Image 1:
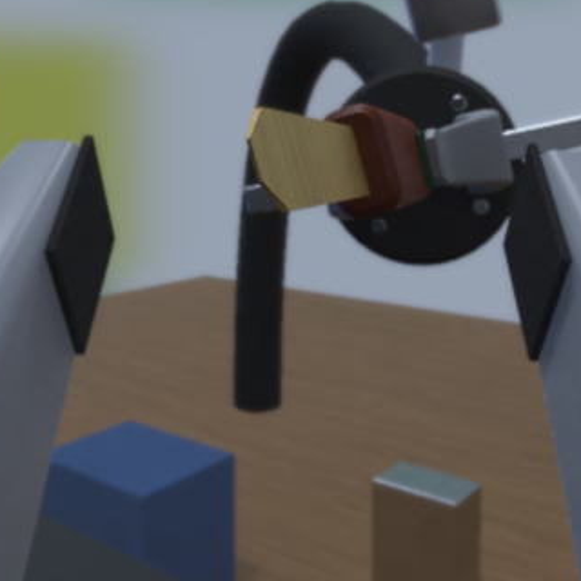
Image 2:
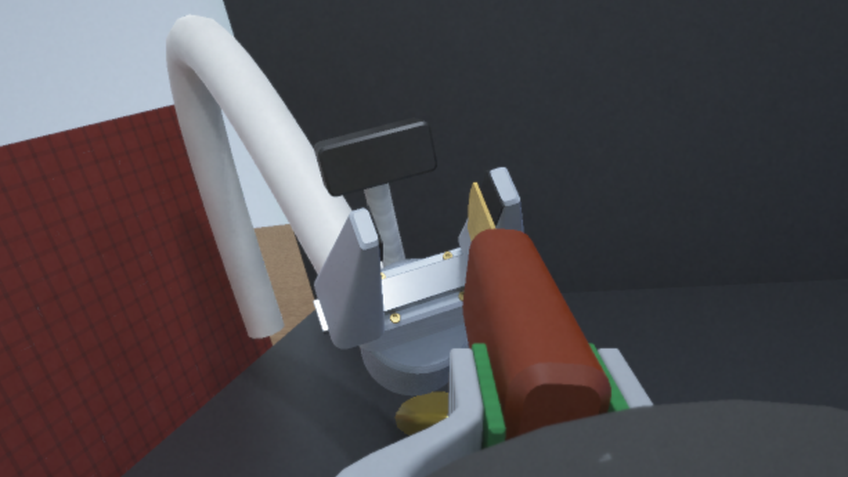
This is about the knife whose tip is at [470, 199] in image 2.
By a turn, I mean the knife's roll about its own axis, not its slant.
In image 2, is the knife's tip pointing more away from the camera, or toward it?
Away

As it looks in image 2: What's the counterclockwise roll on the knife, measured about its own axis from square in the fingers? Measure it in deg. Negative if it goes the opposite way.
-4

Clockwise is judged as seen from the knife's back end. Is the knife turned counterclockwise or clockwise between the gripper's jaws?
Clockwise

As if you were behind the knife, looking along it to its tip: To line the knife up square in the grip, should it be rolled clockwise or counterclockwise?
Counterclockwise

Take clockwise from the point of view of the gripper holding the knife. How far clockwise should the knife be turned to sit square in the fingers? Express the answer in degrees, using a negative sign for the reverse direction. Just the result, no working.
-4
